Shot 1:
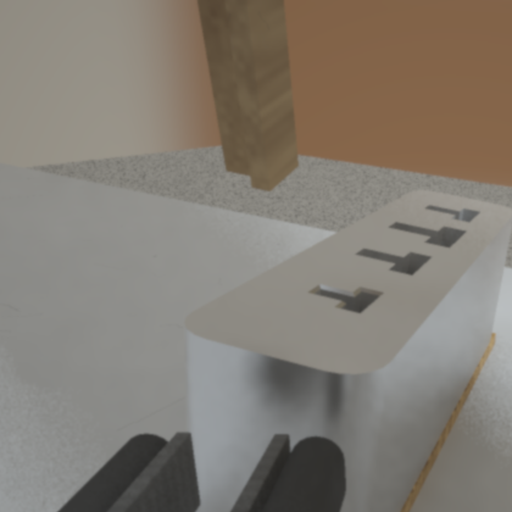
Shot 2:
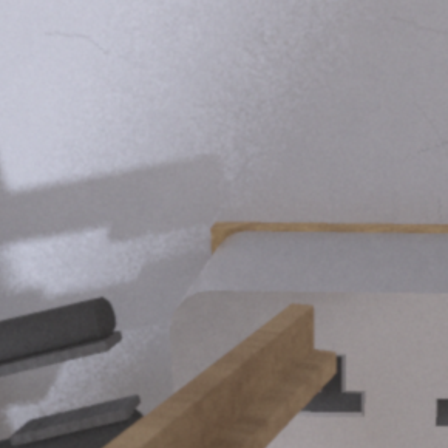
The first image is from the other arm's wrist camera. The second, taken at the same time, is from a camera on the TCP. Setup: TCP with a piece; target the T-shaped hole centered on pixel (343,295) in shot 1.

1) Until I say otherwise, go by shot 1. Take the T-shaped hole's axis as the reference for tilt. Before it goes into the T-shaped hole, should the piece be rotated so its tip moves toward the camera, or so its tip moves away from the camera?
It should be rotated so its tip moves toward the camera.
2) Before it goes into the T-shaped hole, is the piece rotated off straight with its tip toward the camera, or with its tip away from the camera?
It's rotated with its tip away from the camera.
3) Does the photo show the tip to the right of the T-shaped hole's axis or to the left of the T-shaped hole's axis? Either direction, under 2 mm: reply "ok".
Left
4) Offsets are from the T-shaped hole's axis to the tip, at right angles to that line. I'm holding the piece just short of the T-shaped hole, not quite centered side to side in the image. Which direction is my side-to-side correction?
Rightward.
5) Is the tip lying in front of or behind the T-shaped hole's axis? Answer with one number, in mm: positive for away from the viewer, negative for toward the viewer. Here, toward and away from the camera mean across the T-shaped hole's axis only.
5.1
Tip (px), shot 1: (258, 172)
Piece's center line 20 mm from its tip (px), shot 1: (244, 72)
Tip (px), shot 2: (303, 336)
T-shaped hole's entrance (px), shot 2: (331, 386)
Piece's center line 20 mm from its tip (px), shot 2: (256, 378)
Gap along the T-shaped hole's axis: 23.5 mm
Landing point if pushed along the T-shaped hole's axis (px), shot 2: (312, 297)
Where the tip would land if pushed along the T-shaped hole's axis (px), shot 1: (255, 280)
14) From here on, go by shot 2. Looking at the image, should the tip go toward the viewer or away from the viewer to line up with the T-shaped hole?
Away
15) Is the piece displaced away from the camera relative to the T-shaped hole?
No
